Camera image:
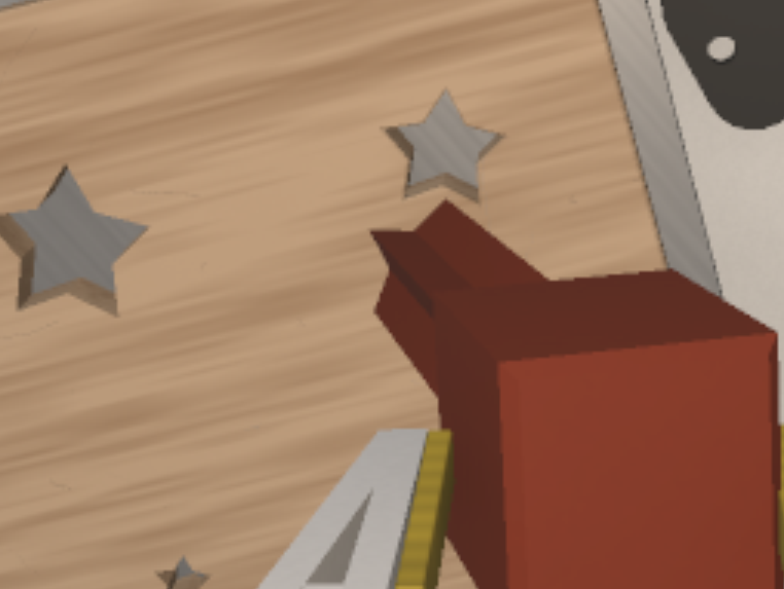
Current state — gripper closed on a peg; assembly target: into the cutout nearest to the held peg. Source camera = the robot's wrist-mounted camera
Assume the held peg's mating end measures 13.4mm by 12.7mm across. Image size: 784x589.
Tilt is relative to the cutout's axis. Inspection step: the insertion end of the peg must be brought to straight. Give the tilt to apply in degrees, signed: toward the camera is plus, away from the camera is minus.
12°
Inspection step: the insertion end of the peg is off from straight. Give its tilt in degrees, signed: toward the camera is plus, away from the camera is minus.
-12°
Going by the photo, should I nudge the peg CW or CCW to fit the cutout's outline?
Nudge it 13° CCW.
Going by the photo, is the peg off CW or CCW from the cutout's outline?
It's off 13° CW.
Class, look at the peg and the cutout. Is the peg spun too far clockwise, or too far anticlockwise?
clockwise
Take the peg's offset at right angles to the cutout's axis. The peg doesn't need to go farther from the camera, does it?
No, it doesn't.
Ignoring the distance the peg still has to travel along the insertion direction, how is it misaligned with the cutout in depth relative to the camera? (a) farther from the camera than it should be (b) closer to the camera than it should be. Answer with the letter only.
a
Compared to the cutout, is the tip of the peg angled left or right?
Left.
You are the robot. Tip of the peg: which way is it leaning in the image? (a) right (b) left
b
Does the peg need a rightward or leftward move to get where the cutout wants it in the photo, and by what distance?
Leftward, 1.8 mm
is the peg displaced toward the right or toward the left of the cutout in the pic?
toward the right
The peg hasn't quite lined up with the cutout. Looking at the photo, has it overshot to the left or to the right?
It has overshot to the right.
